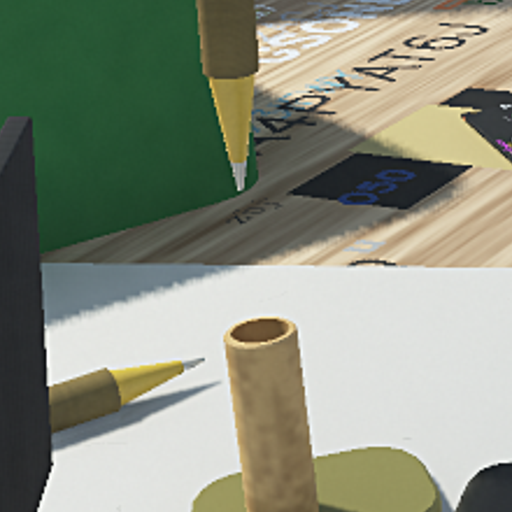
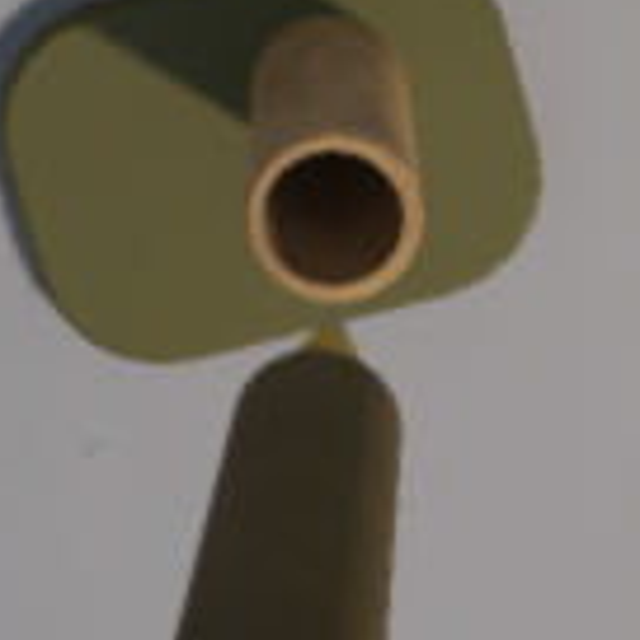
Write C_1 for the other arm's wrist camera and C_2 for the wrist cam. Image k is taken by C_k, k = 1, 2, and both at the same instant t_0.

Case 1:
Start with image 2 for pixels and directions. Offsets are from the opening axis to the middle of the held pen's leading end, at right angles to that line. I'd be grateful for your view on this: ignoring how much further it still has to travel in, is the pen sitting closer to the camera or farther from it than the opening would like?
closer

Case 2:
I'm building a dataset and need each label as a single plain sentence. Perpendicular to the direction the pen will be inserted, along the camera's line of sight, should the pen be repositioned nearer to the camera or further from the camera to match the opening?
It should be repositioned further from the camera.

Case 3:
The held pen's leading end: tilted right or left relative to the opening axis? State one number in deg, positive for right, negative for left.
3

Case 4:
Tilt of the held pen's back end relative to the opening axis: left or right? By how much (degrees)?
Left, 3 degrees

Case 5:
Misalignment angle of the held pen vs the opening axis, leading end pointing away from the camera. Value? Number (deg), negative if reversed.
3

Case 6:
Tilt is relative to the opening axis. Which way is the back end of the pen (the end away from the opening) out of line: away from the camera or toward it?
Toward it
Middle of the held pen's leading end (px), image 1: (240, 189)
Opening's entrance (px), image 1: (260, 330)
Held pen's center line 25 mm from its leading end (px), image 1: (229, 45)
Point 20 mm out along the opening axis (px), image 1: (246, 220)
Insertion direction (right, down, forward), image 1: [0.09, 0.95, 0.30]
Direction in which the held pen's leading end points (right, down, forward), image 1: [0.04, 0.93, 0.36]
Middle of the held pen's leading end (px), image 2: (334, 322)
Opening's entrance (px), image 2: (332, 218)
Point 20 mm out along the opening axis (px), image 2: (334, 313)
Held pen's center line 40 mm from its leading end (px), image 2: (295, 556)
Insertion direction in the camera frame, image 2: [0.05, -0.20, 0.98]
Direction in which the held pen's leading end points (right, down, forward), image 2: [0.10, -0.14, 0.98]
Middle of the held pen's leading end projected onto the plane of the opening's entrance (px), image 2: (331, 196)
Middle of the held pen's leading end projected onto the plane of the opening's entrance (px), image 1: (259, 334)
